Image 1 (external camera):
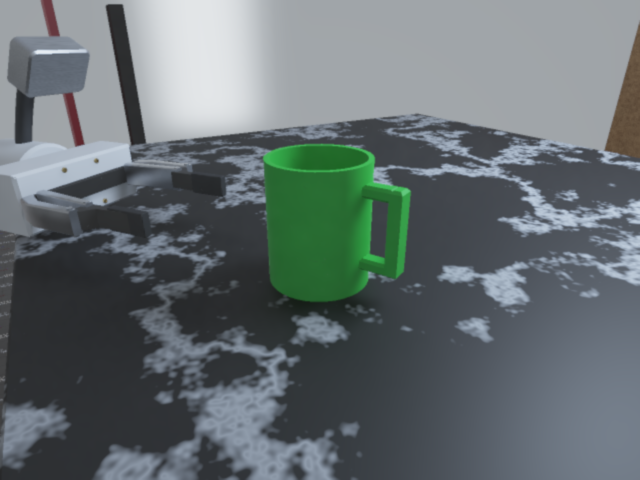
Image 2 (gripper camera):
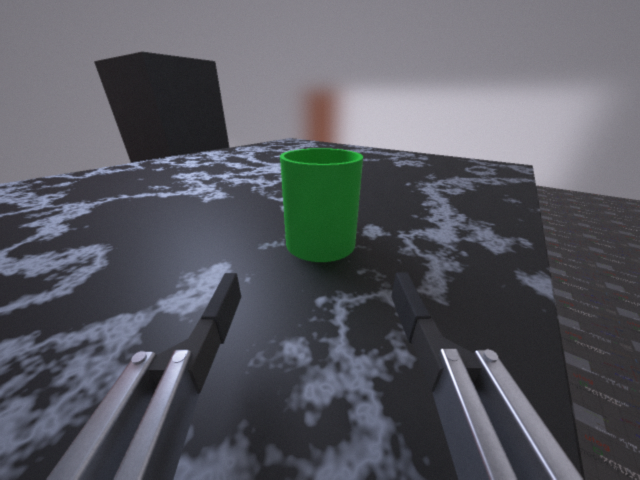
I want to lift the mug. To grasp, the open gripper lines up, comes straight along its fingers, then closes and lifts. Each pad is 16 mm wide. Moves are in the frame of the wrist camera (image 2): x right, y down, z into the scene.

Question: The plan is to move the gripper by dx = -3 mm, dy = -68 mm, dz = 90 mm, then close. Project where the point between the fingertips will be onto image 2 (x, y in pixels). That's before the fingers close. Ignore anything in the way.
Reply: (314, 196)

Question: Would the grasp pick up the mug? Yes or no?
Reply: Yes
